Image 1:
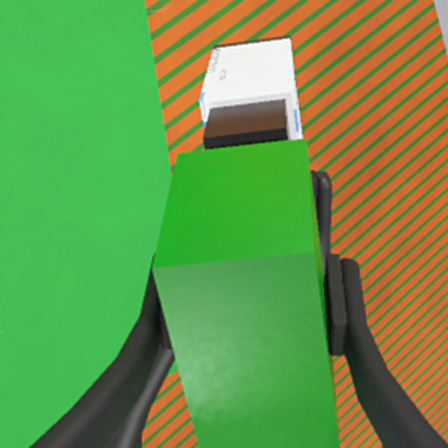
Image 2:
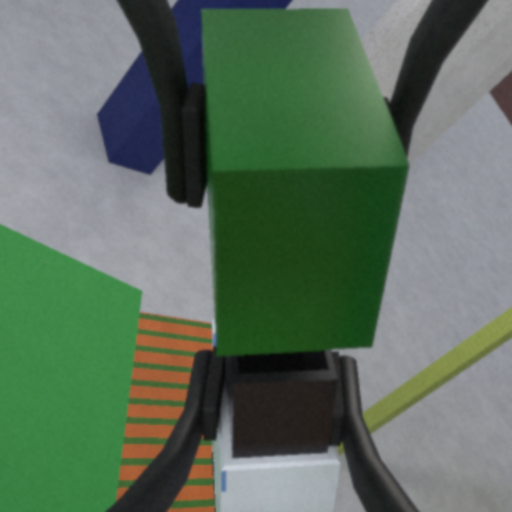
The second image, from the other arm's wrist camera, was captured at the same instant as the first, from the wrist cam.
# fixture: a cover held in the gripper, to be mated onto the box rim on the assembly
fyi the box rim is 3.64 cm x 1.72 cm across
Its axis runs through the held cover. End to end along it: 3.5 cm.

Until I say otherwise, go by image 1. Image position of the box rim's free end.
[257, 213]

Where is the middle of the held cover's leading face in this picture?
[258, 240]

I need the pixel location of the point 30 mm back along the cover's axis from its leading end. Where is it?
[254, 347]

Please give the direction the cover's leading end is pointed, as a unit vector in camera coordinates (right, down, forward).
[0.03, -0.50, 0.86]

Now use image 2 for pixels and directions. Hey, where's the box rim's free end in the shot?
[274, 309]

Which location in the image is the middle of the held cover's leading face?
[280, 256]

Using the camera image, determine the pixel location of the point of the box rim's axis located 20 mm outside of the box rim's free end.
[279, 217]

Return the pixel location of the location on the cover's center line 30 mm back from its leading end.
[289, 105]

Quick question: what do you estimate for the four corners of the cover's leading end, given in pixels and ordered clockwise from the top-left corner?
[206, 182], [328, 178], [372, 348], [216, 357]

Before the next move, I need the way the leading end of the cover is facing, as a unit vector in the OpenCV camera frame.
[-0.04, 0.72, 0.69]

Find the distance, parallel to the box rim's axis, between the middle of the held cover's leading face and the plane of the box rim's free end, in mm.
12 mm

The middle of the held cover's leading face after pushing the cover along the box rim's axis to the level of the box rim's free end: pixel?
[276, 309]

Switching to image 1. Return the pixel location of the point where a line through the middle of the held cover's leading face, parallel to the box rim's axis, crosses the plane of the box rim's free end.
[259, 212]

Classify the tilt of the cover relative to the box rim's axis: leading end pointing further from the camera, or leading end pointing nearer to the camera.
nearer

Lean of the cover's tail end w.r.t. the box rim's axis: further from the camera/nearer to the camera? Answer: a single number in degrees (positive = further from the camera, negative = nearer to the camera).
+7

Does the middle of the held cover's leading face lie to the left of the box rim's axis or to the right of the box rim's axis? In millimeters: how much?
0 mm

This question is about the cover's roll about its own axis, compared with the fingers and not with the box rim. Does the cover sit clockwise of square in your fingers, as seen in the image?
No

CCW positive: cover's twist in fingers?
+10°

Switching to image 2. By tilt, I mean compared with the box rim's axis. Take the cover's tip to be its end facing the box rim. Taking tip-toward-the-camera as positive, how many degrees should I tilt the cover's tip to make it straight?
7 degrees

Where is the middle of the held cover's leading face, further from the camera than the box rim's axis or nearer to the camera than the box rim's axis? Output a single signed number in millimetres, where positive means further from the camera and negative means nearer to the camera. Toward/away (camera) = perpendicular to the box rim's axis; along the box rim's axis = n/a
0

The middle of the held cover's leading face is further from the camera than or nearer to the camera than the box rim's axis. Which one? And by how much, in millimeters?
0 mm
